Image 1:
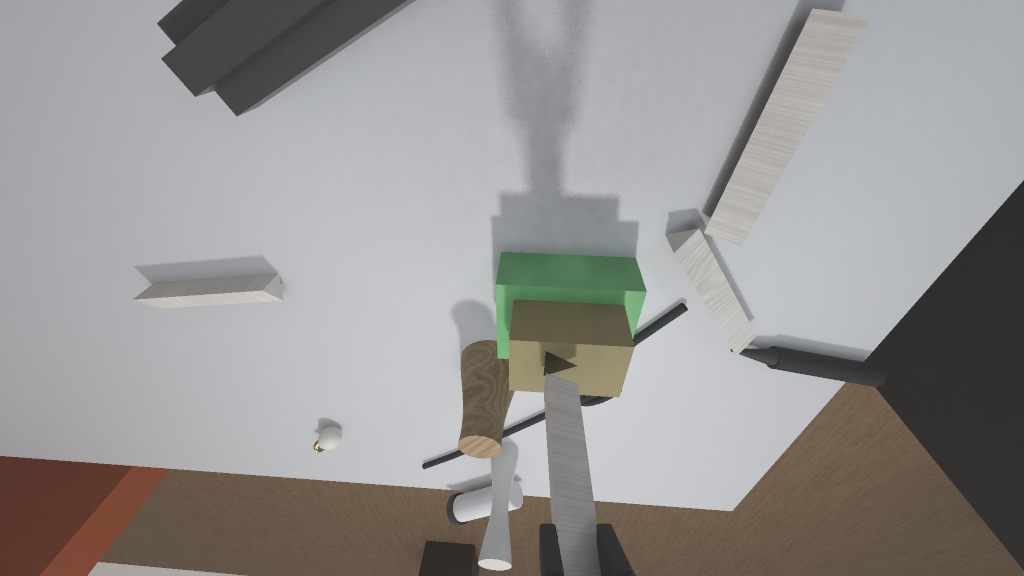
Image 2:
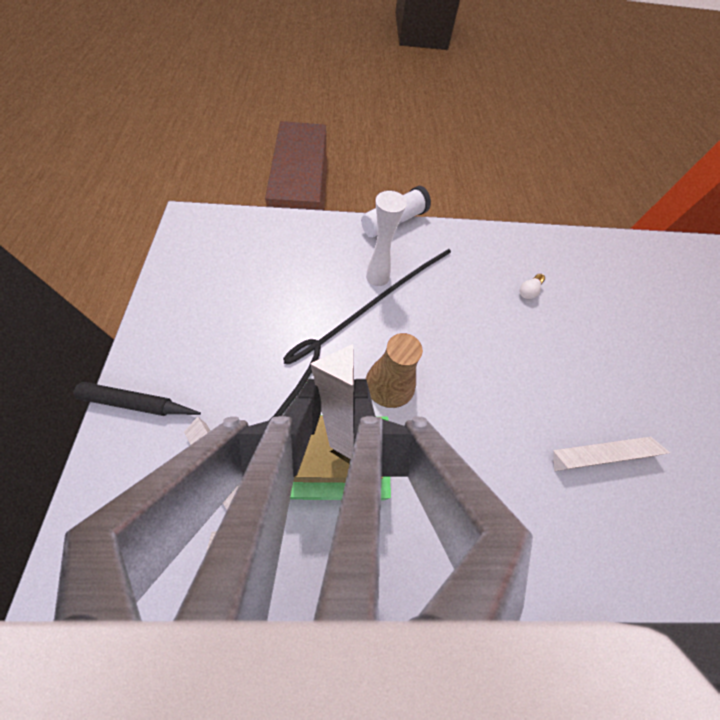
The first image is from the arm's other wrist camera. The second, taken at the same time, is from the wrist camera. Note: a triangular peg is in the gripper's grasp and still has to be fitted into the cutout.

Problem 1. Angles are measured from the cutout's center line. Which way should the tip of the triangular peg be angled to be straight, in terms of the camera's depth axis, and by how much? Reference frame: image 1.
Away from the camera, 7.4°

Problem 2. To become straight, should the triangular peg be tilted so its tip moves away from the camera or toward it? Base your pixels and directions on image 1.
It should be tilted so its tip moves away from the camera.

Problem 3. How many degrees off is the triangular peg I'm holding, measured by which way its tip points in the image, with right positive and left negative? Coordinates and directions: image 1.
-3.5°

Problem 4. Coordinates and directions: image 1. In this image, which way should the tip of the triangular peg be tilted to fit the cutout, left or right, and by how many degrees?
Right, 3.5 degrees

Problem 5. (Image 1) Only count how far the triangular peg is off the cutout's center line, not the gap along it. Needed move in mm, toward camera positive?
1.0 mm
